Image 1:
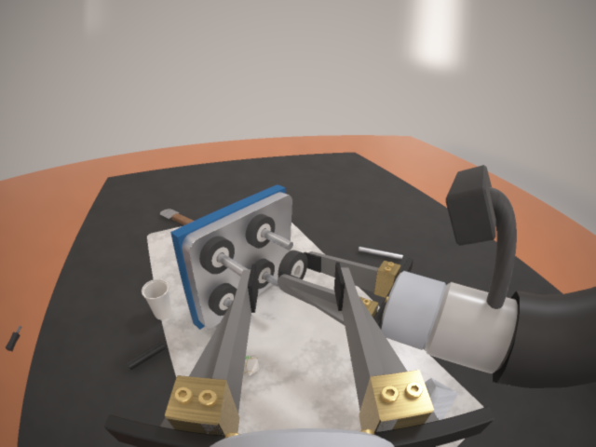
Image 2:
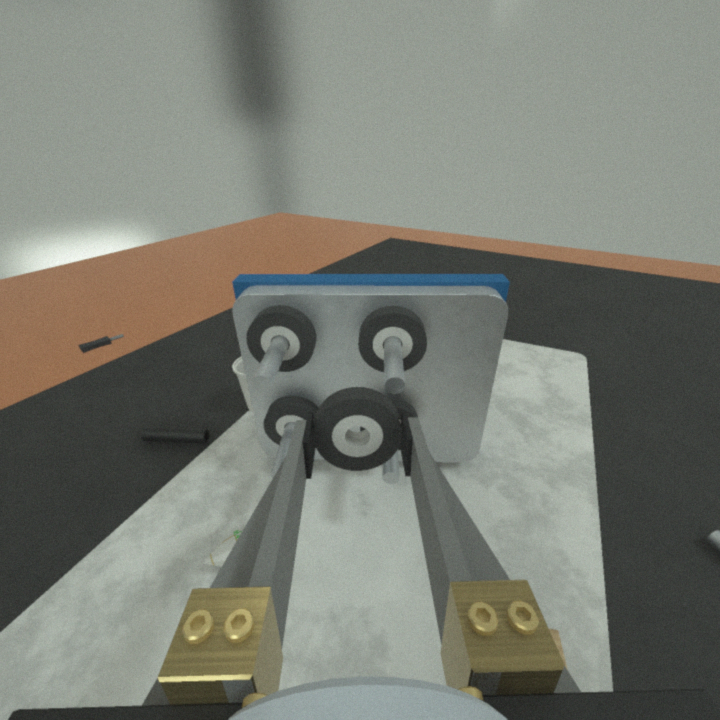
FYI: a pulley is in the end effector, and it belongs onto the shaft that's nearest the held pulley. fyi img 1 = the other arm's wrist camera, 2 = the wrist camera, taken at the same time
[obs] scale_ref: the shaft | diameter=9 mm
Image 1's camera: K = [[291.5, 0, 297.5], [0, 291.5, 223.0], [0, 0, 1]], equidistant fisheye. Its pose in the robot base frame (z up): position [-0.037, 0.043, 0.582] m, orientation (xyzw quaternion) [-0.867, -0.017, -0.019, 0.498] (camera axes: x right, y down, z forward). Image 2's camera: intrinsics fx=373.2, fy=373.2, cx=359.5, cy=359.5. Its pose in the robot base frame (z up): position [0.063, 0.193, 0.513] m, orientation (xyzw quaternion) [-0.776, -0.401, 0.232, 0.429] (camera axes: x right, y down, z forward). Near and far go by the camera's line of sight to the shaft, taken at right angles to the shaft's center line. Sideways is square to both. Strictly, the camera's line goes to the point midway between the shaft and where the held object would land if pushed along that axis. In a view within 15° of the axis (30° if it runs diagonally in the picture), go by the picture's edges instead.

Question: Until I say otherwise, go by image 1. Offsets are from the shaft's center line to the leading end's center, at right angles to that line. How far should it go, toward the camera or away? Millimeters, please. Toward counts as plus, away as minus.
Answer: -3.9 mm
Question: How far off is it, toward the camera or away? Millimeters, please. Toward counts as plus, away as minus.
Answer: +3.9 mm
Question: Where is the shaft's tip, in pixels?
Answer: [290, 246]
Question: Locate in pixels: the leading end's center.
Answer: [288, 267]
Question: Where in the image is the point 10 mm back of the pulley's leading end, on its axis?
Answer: [297, 270]
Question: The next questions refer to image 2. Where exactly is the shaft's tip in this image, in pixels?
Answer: [394, 385]
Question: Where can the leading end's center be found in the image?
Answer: [357, 422]
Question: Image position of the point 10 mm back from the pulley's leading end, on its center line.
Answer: [357, 436]
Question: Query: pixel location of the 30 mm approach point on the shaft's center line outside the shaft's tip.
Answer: [397, 432]
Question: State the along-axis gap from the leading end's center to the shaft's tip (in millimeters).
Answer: 11.4
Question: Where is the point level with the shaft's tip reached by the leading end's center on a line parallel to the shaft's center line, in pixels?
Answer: [358, 405]
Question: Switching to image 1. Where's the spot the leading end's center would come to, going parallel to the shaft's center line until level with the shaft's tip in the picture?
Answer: [279, 262]
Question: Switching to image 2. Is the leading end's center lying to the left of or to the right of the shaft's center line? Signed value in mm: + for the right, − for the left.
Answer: -16.1
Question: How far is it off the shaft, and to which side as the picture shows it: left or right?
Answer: 16.1 mm to the left
